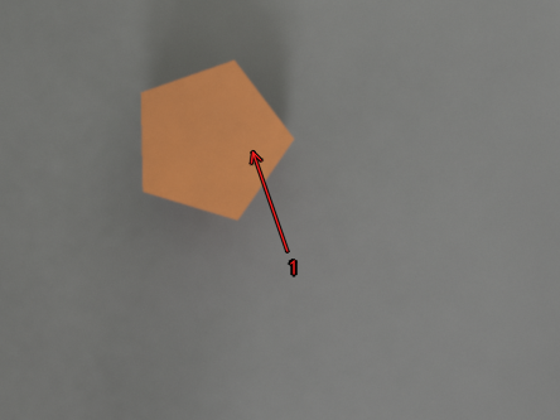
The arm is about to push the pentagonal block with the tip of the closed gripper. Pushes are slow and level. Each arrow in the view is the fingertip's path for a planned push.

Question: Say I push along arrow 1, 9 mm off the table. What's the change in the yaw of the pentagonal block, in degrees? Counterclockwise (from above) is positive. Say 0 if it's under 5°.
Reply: 13
